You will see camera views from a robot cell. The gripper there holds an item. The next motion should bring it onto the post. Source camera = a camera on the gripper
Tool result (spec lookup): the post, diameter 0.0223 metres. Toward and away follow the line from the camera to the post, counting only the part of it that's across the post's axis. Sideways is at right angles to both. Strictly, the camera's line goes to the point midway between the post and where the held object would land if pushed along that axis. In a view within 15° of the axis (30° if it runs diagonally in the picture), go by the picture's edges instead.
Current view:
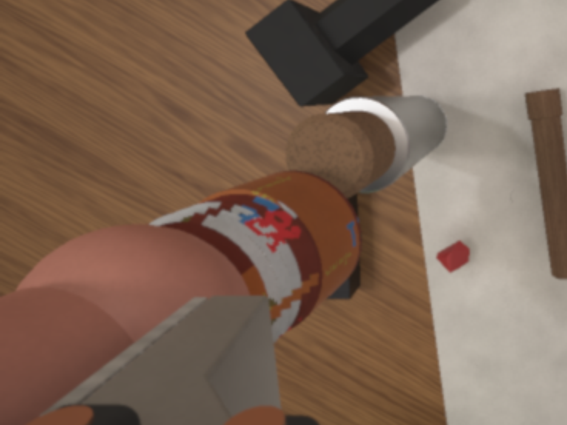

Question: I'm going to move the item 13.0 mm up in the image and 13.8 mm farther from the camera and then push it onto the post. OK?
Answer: Not yet. That move goes the wrong way. Swing the item's back end 7° closer to the camera, pivoting on its leading end. Move the item 13.0 mm up in the image and 13.8 mm closer to the camera. Then slide it straight on.
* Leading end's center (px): [300, 233]
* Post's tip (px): [326, 158]
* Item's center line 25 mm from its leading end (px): [232, 275]
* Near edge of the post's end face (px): [358, 141]
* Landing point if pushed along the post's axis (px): [307, 228]
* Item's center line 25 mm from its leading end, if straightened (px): [246, 271]
